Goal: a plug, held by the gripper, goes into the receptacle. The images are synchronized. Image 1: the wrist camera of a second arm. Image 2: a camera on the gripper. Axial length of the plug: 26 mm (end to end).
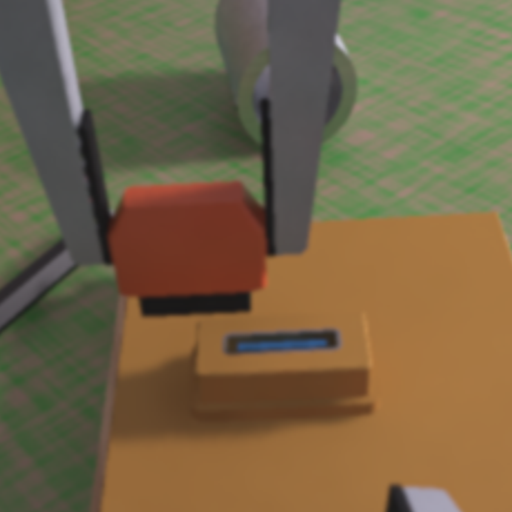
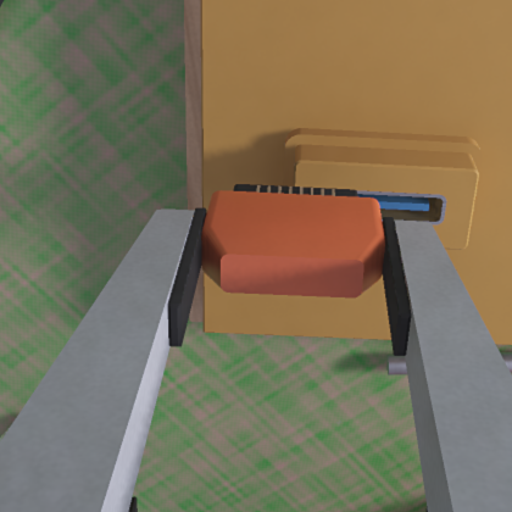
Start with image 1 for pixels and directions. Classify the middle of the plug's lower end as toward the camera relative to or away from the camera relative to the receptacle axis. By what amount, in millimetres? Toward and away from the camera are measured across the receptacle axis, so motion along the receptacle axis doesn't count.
Away, 4.9 mm
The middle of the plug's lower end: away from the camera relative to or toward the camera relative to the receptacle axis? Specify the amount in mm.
Away, 4.9 mm
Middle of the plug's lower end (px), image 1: [196, 308]
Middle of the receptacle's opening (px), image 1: [281, 341]
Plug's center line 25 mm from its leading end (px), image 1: [183, 197]
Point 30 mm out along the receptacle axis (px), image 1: [277, 210]
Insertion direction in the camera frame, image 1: [0.07, 0.67, 0.74]
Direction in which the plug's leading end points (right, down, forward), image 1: [0.06, 0.67, 0.74]
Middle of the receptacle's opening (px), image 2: [383, 207]
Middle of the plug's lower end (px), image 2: [295, 198]
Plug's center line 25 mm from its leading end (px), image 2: [292, 274]
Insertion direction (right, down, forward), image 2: [-0.02, -0.45, 0.89]
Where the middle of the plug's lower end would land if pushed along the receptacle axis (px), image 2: [296, 183]
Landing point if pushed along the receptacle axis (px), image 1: [199, 331]
